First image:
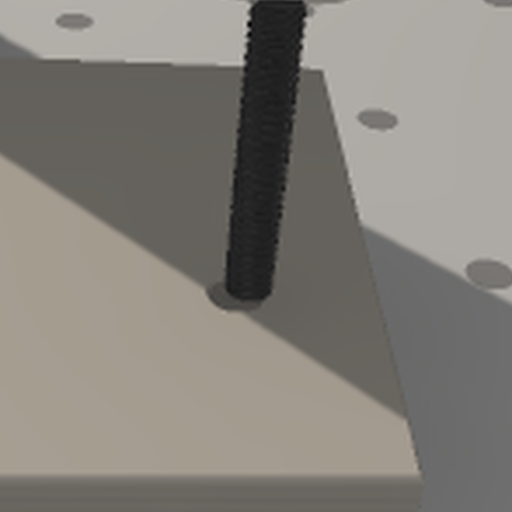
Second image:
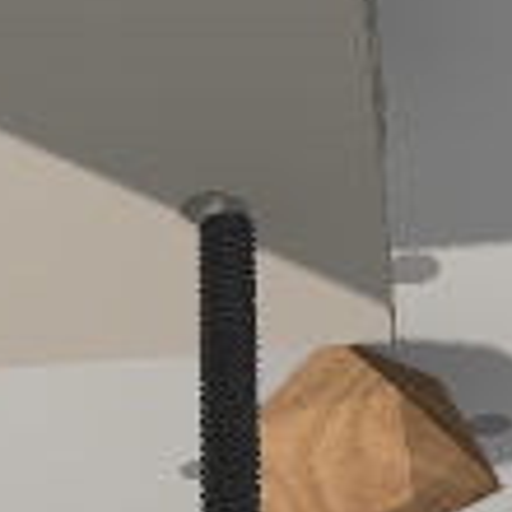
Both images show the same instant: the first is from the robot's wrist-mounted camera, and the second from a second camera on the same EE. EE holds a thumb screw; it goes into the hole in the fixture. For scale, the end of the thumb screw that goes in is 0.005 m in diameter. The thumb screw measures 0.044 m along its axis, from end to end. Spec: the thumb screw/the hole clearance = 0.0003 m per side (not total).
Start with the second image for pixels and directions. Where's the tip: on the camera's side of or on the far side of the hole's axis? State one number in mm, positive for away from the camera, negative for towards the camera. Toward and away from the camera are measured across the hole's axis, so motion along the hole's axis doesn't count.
+0.3
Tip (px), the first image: (248, 287)
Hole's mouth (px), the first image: (236, 293)
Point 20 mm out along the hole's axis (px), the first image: (250, 117)
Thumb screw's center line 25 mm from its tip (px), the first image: (272, 62)
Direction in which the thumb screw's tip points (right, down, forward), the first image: [-0.09, 0.78, 0.62]
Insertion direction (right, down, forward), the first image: [-0.08, 0.80, 0.60]
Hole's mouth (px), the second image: (213, 212)
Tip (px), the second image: (226, 224)
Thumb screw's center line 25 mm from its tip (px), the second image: (230, 492)
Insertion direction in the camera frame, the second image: [0.00, -0.91, 0.42]
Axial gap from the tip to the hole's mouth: 1.1 mm
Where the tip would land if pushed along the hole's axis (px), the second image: (226, 214)
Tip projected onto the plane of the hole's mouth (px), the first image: (247, 296)
